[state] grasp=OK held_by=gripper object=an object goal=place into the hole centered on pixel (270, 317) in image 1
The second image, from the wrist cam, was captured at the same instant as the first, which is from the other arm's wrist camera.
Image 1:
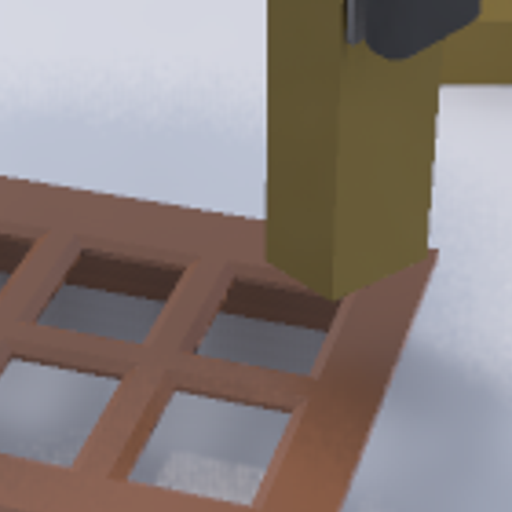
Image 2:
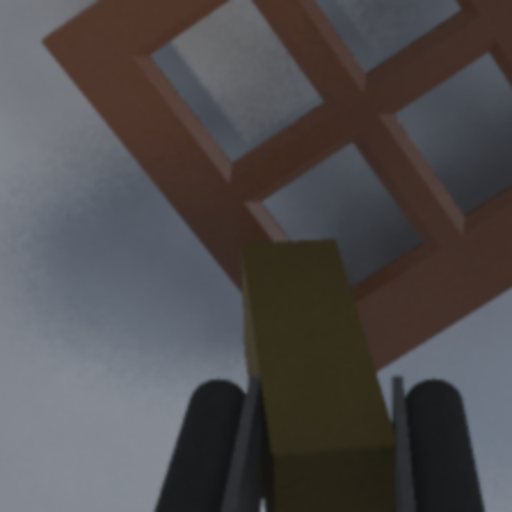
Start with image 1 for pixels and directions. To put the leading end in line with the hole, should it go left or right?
left
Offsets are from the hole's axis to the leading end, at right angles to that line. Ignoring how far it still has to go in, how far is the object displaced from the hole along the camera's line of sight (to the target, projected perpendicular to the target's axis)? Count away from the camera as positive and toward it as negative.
-3 mm
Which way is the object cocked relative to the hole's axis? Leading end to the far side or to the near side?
near side
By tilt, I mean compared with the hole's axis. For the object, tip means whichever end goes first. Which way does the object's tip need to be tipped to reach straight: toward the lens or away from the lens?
Away from the lens, by 3.0°.
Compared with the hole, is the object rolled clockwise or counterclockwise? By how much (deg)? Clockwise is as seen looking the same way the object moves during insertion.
33.9° clockwise
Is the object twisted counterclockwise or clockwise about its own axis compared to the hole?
clockwise
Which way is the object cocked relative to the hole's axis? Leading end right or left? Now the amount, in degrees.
1.0° right
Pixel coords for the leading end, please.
(346, 261)
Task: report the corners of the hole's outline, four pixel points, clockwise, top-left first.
(235, 268), (345, 288), (308, 369), (192, 347)
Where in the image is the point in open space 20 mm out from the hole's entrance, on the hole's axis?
(274, 193)
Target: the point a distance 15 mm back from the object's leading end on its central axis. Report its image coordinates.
(350, 159)
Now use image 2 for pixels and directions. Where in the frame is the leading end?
(289, 294)
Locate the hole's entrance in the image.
(344, 226)
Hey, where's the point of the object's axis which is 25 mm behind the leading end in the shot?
(307, 384)
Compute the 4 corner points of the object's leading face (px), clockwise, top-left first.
(240, 242), (335, 237), (335, 343), (244, 348)
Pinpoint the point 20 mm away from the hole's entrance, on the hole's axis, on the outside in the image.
(356, 283)
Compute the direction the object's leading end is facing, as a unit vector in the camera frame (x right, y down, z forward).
[-0.14, -0.40, 0.90]
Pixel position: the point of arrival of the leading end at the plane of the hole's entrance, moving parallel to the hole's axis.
(285, 260)
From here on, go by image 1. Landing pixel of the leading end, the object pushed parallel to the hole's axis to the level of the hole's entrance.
(341, 332)
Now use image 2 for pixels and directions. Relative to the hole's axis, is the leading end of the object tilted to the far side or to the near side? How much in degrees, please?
1.6° to the near side
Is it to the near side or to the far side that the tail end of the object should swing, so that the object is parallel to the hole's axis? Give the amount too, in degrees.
1.6° to the near side
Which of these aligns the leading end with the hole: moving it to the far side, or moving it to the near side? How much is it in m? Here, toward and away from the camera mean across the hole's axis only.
0.004 m to the near side
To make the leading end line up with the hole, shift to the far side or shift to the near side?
near side
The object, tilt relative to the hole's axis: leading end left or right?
left
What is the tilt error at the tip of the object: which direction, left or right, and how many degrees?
Left, 2.7°
